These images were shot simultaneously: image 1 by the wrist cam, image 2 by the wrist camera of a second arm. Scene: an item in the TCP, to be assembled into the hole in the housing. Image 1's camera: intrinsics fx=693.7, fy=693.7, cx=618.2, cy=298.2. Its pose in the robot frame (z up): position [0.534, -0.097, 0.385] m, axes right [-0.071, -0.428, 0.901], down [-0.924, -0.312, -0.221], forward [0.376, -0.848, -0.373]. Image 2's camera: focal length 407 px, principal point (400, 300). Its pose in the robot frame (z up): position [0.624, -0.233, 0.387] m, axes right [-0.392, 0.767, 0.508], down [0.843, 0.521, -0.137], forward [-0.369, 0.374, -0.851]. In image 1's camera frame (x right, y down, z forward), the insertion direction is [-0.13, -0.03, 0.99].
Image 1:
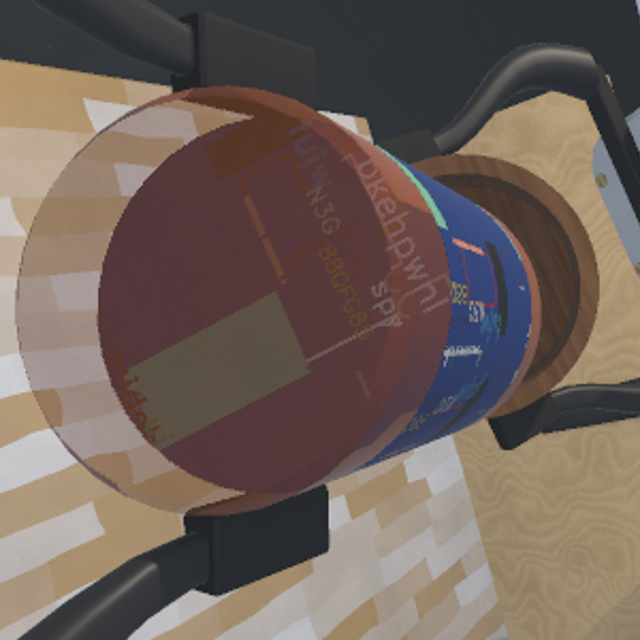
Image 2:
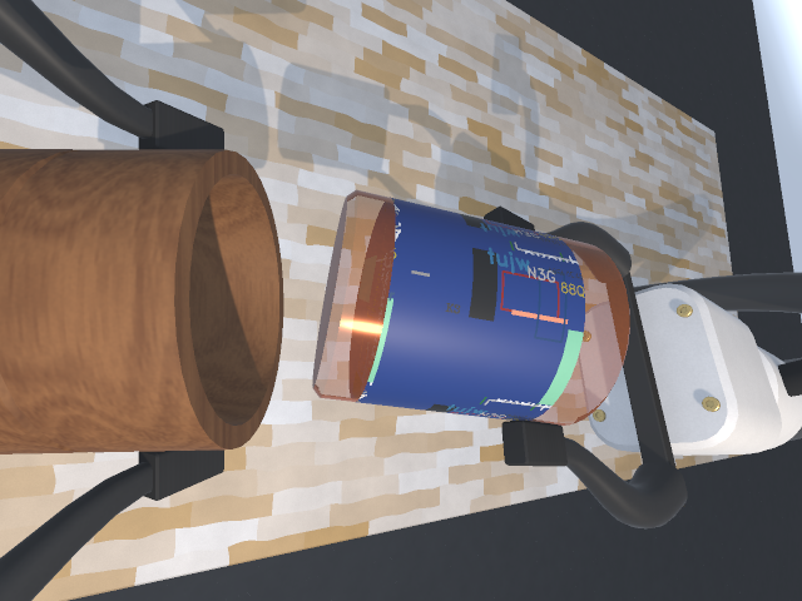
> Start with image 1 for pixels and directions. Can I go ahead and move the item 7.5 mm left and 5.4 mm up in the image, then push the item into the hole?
Not yet. That move goes the wrong way. Tilt the item's back end 14° right and 5° down in the image, pivoting on its leading end. Move the item 7.5 mm right and 5.4 mm up in the image. Then guide it straight in.
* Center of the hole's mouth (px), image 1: (466, 288)
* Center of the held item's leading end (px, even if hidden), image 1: (425, 314)
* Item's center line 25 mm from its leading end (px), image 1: (371, 310)
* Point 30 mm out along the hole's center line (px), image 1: (453, 290)
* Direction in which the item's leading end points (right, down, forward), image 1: [0.12, 0.05, 0.99]
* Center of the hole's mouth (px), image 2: (247, 299)
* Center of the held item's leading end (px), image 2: (328, 292)
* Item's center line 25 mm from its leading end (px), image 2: (421, 308)
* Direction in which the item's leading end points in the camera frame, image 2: [-0.96, -0.17, -0.22]
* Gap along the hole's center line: 17.5 mm
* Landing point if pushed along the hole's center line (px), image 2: (259, 292)
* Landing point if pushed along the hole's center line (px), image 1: (435, 310)
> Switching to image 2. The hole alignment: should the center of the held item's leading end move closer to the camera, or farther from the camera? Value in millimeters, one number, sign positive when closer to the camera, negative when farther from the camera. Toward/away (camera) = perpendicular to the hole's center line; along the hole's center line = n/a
9.1
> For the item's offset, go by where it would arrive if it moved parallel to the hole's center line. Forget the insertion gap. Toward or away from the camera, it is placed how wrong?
Too far away from the camera
